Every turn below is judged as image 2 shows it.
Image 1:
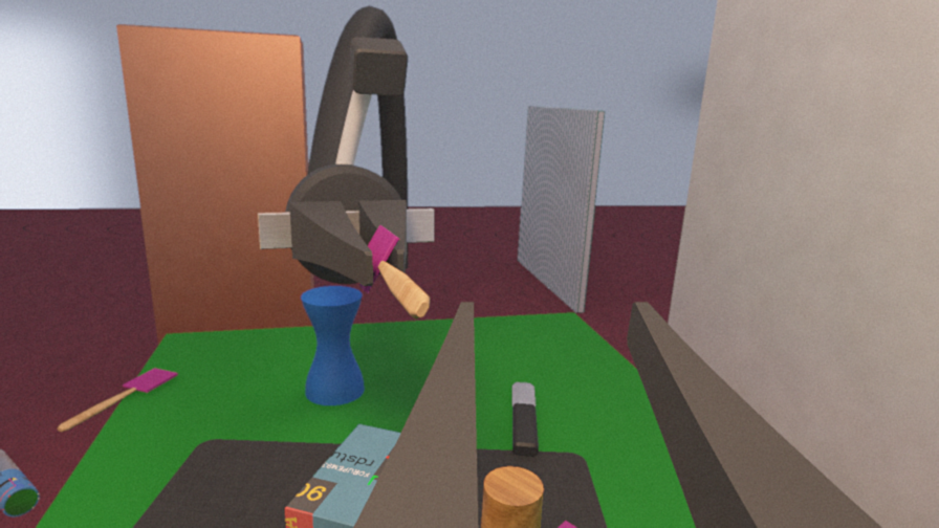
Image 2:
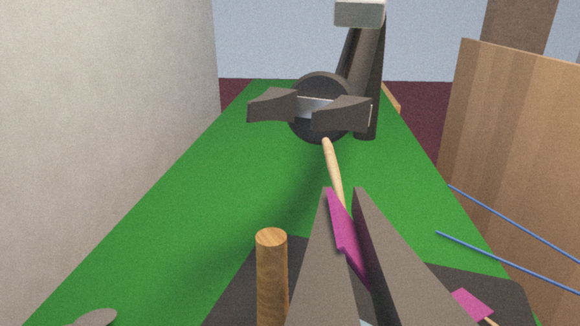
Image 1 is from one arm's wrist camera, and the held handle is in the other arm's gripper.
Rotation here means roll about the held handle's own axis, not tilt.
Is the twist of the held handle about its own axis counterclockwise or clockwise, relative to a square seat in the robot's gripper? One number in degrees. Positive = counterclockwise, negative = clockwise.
31
